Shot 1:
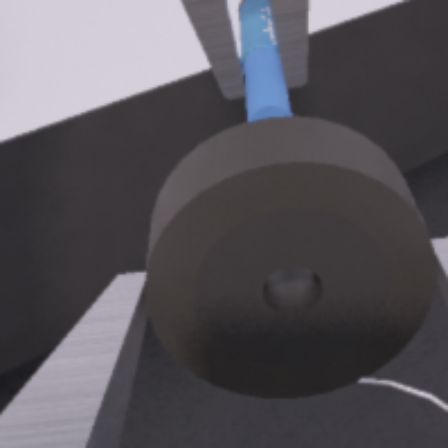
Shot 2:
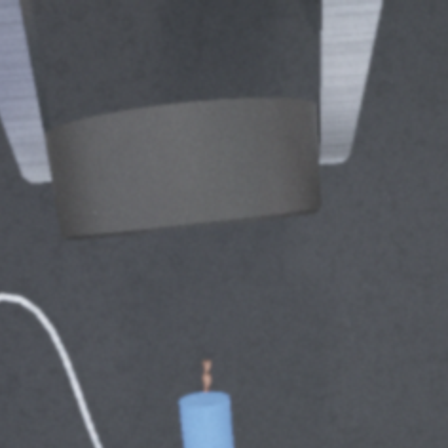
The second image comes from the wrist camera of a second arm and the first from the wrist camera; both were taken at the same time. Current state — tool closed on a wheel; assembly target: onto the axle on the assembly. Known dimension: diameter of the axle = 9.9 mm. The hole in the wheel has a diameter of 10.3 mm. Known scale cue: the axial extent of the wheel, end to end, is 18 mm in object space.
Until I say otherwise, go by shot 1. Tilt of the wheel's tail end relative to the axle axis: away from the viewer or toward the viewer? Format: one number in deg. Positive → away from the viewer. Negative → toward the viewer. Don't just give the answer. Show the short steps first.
If it were straight, the wheel would be seen about 32° from end-on
It's seen about 34° from end-on
Its tail end leans 34 - 32 = 2° away from the viewer, so its leading end points toward the viewer
=> +2
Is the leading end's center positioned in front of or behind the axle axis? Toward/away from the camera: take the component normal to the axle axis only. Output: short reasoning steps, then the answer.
Shot 1: leading end at (284, 234), axle at (270, 126)
Shot 2: leading end at (191, 225), axle at (204, 399)
Let g be the gap along the axis, d the offset away from shot 1's camera, and s the offset to the right in shot 1
s ≈ 0.0 mm
In shot 1 it looks 20.5 mm out along the axis: 0.42 g + 0.91 d = 20.5
In shot 2 it looks 33.4 mm out along the axis: 0.96 g + 0.29 d + 0.03 s = 33.4
Solving: g = 32.5 mm, d = 7.5 mm
=> behind
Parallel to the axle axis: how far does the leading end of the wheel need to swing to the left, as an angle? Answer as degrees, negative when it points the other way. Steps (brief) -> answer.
Leading end at (284, 234)
10 mm back along its center line: (288, 264)
If it were straight, that would be at (287, 264)
The difference has a component of 1.0 px to the right
At about 5.59 px/mm, that's 1.0 / 5.59 = 0.2 mm
Its tail end leans asin(0.2 / 10) = 1° that way, so its leading end points to the left
=> -1
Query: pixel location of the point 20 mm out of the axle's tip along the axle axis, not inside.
(275, 168)
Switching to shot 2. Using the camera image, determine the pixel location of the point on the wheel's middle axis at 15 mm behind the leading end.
(182, 140)
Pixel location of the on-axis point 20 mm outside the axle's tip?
(194, 298)
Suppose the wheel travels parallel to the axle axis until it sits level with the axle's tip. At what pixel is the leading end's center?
(206, 388)
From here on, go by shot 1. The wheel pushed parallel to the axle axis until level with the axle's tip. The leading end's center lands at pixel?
(274, 157)
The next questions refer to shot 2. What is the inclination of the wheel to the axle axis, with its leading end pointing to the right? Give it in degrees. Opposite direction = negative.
+1
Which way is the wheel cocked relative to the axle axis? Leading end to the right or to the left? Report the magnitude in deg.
right, 1°
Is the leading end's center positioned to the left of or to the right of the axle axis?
right
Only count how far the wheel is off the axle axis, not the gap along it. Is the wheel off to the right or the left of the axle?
It's off to the right.
